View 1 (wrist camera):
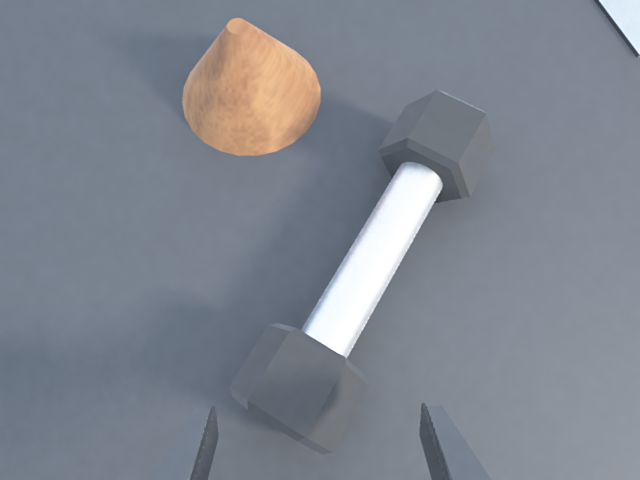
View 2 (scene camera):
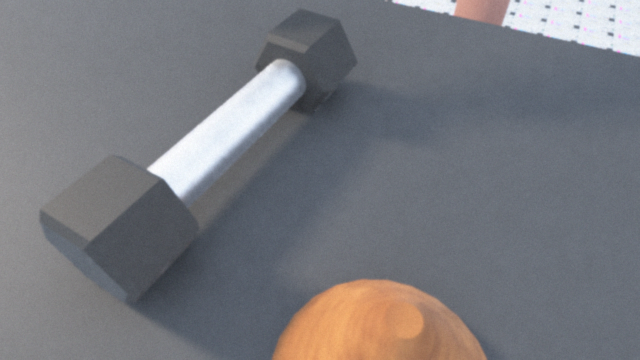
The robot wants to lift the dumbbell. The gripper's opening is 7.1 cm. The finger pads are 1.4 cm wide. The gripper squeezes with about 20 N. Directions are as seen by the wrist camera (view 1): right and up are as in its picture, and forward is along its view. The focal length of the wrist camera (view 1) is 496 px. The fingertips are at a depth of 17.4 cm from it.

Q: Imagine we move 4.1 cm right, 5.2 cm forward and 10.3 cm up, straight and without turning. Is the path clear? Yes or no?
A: Yes

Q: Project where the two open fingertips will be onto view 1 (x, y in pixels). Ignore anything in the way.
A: (331, 152) and (486, 150)

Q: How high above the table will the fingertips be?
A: 5.1 cm

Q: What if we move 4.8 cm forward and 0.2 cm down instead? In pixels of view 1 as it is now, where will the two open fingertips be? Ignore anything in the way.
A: (239, 386) and (398, 384)

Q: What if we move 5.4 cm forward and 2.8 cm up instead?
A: (241, 317) and (396, 316)

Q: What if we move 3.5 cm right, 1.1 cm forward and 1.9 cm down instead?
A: (317, 460) and (508, 457)

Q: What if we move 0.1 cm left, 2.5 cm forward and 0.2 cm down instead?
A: (228, 403) and (405, 401)
